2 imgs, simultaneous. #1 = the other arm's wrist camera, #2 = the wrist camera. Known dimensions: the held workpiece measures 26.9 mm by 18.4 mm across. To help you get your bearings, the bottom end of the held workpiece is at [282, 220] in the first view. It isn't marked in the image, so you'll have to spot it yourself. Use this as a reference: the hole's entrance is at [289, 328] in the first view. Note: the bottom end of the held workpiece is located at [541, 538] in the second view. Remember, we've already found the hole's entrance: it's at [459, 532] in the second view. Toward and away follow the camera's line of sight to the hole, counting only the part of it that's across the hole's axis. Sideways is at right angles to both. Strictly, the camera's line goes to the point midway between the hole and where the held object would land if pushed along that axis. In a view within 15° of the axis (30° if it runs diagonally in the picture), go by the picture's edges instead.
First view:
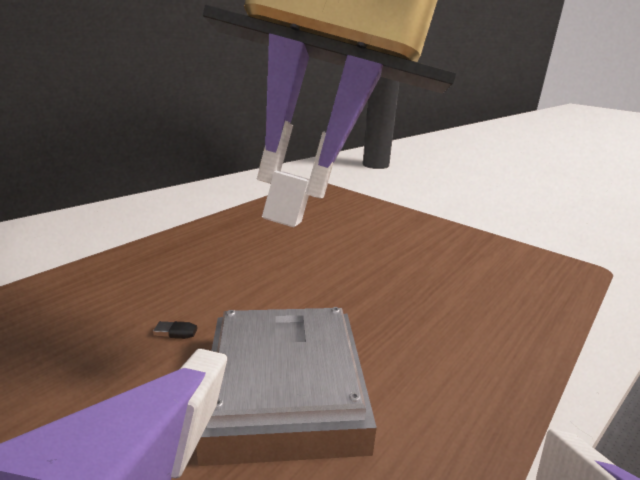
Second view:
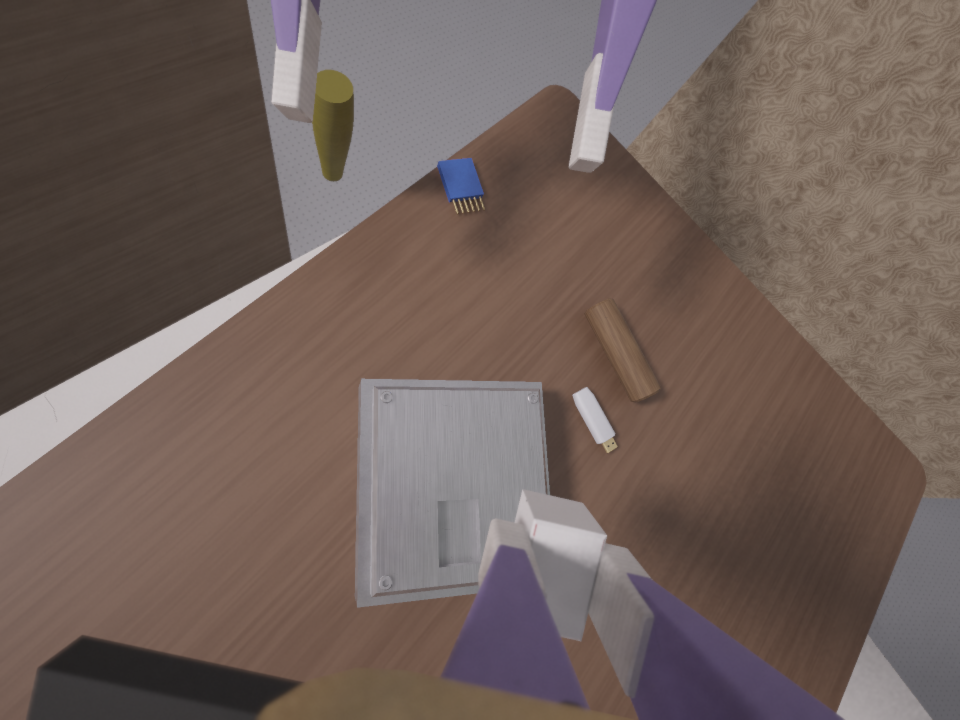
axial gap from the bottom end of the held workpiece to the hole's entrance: 79.6 mm
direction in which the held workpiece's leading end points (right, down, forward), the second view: [-0.02, -0.02, 1.00]

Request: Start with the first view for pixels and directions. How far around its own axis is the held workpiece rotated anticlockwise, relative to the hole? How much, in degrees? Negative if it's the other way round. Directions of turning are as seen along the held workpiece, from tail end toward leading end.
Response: -13

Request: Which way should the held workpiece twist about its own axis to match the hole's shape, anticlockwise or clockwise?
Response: anticlockwise
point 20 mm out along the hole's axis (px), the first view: [290, 303]
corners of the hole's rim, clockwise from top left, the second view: [437, 501], [478, 498], [481, 563], [438, 567]

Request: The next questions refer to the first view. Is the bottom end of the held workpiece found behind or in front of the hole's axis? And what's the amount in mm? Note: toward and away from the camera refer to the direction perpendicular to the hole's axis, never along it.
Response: 5.1 mm in front

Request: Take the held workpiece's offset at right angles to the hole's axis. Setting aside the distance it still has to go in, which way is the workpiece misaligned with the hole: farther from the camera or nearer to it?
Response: Nearer
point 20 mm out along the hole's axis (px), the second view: [471, 536]

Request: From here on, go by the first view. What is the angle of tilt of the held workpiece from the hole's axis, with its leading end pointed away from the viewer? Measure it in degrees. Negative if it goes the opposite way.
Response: -16

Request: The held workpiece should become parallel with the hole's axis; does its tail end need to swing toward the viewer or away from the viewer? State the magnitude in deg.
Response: 16 degrees toward
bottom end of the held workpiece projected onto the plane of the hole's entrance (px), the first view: [282, 333]
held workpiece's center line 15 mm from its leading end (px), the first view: [289, 195]
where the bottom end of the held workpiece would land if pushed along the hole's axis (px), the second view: [469, 519]
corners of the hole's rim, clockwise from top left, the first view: [275, 316], [303, 315], [305, 341], [275, 342]

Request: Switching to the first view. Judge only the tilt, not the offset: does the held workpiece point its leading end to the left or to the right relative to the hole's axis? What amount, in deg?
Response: 15 degrees left

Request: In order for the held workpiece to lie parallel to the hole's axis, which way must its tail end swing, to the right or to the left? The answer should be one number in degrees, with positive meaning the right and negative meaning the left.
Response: -15

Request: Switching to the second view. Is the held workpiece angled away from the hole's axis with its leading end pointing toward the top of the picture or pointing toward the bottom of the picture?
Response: up

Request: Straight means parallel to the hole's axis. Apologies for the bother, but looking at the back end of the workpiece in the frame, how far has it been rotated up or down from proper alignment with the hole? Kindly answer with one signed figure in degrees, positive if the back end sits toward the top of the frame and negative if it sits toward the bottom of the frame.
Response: -20°
